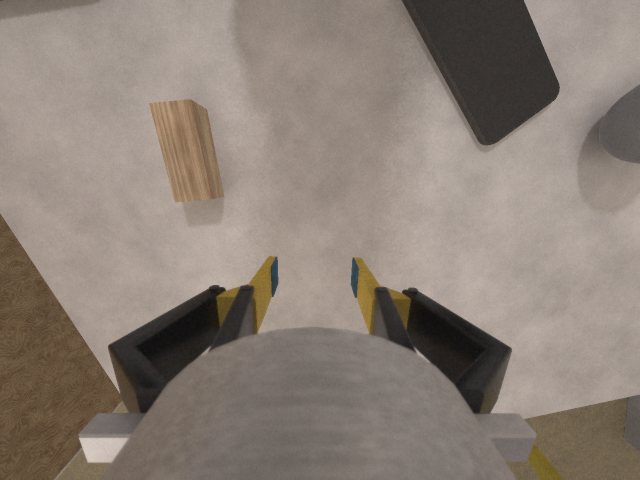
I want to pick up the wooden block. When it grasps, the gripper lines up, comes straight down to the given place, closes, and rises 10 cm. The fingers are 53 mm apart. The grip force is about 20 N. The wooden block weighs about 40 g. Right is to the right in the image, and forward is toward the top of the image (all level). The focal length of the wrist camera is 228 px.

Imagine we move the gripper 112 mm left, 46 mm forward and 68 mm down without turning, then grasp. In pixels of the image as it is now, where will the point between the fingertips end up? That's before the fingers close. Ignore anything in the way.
(197, 198)

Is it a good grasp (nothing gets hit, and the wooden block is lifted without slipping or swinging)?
Yes
